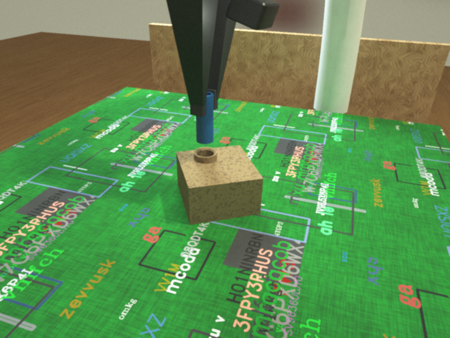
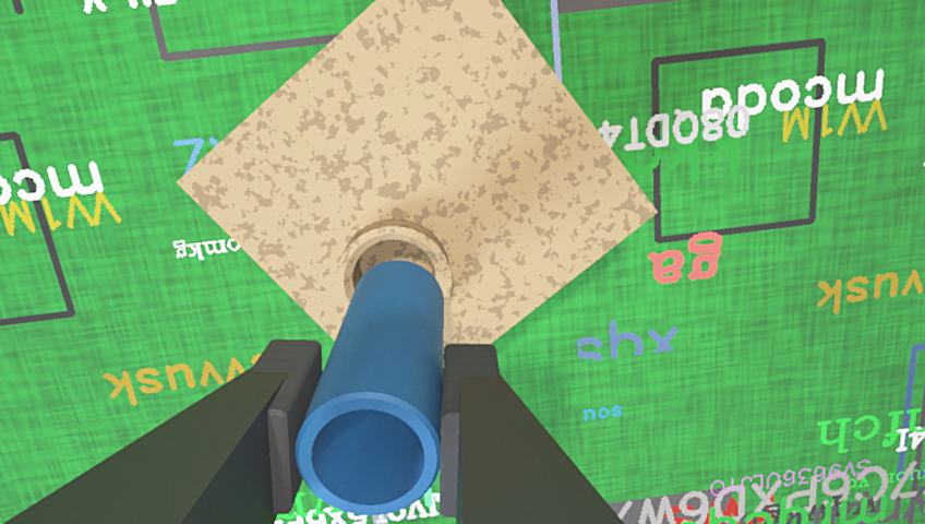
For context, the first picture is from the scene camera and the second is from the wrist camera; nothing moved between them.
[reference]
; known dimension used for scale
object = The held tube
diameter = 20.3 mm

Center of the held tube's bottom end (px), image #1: [204, 140]
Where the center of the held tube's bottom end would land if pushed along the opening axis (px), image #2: [400, 280]
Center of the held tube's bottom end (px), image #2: [398, 303]
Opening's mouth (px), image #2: [394, 282]

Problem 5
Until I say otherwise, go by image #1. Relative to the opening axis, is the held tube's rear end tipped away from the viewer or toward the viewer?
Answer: Away

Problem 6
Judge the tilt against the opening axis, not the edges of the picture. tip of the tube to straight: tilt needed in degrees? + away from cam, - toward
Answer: +3°
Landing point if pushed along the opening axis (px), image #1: [205, 152]
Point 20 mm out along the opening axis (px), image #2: [390, 311]
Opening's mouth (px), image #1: [205, 152]
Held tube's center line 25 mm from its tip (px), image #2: [388, 354]
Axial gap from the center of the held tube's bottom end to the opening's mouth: 16.0 mm
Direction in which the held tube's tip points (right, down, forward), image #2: [-0.02, -0.32, 0.95]
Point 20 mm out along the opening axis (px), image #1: [205, 137]
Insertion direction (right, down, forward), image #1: [-0.02, 0.87, 0.49]

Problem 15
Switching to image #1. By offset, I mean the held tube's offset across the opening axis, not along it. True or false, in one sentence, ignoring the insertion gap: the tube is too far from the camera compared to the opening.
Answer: False, it is not too far from the camera.

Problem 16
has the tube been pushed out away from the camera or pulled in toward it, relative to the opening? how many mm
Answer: pulled in toward the camera, 1.6 mm
